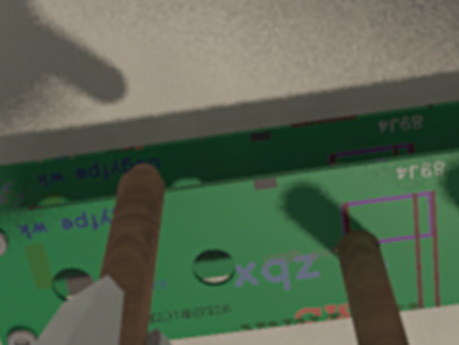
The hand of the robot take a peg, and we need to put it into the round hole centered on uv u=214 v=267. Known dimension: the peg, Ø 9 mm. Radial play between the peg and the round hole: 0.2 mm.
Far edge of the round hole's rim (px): (212, 286)
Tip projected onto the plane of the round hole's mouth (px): (145, 168)
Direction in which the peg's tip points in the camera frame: [0.02, -0.52, 0.85]

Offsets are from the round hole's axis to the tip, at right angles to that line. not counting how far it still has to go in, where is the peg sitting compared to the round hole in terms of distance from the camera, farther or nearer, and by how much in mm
nearer, 22.3 mm

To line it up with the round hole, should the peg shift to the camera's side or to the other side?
the other side
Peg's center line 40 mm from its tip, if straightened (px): (127, 288)
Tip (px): (144, 176)
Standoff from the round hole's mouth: 3.7 mm
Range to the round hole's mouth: 19.9 cm
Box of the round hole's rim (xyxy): [192, 248, 236, 286]
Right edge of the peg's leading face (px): (158, 177)
